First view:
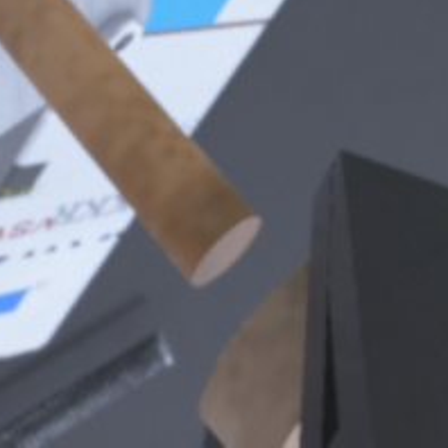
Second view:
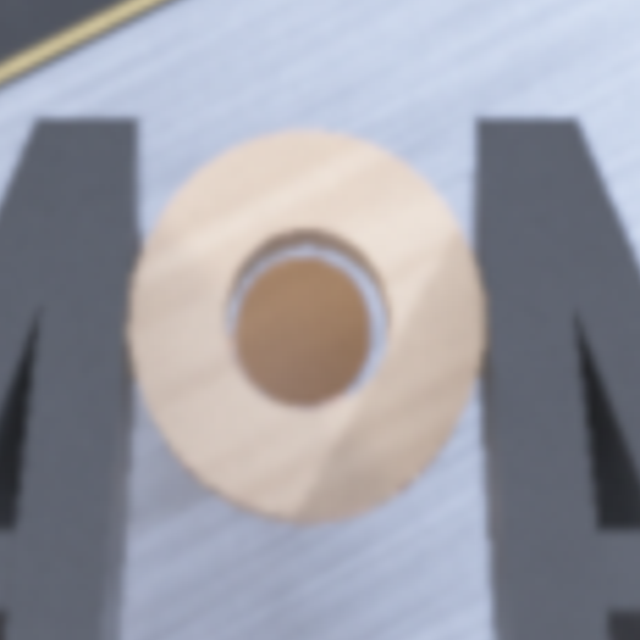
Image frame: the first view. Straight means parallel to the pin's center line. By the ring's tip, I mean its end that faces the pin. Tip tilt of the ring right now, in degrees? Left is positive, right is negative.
+2°
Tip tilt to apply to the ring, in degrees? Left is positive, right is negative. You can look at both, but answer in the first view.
-2°
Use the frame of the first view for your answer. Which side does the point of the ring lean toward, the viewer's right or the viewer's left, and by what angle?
The viewer's left, 2°
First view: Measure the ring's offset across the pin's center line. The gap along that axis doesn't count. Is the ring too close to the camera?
Yes.
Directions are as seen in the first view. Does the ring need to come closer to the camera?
No.
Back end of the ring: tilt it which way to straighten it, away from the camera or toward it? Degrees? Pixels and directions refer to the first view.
Away from the camera, 2°
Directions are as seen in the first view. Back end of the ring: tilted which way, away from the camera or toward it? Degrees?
Toward the camera, 2°
